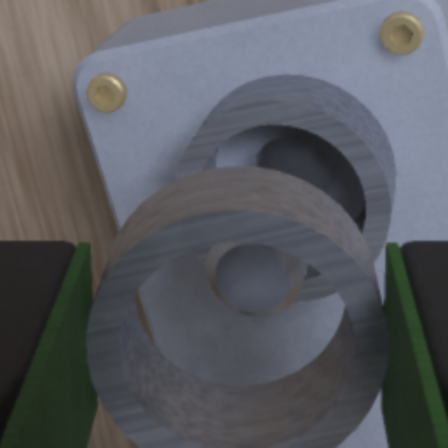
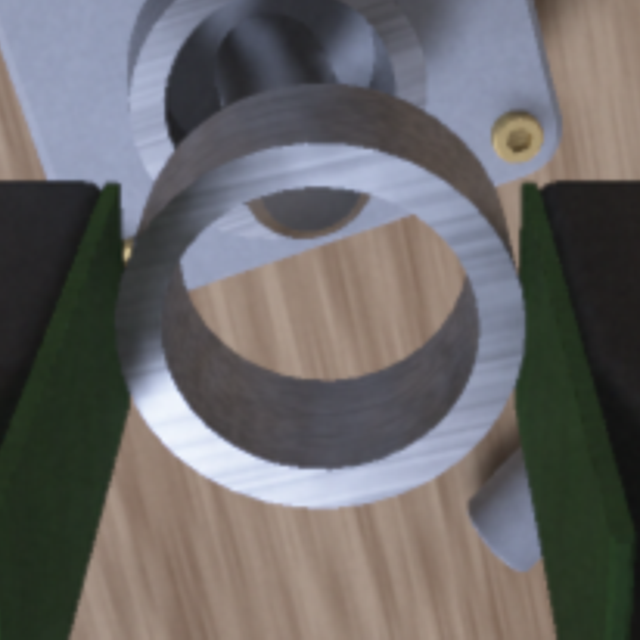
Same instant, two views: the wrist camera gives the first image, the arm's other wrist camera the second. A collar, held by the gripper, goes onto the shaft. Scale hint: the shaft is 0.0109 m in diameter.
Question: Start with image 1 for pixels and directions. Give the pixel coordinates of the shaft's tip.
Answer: (251, 278)
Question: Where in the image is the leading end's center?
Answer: (240, 292)
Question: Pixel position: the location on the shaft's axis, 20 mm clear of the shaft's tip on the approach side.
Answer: (207, 393)
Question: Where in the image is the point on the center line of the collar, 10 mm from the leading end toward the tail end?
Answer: (237, 347)
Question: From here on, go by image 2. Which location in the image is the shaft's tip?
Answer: (312, 183)
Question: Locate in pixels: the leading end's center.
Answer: (323, 253)
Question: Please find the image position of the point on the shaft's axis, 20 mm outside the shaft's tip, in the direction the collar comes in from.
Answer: (359, 312)
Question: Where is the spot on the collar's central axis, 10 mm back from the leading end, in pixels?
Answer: (320, 328)
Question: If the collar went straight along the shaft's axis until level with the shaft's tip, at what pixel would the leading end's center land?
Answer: (309, 212)
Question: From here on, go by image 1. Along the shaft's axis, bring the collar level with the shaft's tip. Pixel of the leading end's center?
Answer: (253, 258)
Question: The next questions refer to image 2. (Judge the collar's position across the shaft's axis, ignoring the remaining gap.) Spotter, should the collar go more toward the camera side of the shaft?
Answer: Yes
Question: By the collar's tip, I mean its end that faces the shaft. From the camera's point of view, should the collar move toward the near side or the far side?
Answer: Toward the near side.
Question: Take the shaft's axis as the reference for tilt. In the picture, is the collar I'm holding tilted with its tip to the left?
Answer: No
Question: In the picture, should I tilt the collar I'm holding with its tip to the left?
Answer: Yes
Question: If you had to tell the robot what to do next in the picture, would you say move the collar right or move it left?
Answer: I'd say move it right.
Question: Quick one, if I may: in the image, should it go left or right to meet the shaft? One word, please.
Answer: right
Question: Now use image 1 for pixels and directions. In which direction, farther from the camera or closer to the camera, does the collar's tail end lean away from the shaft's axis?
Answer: Closer
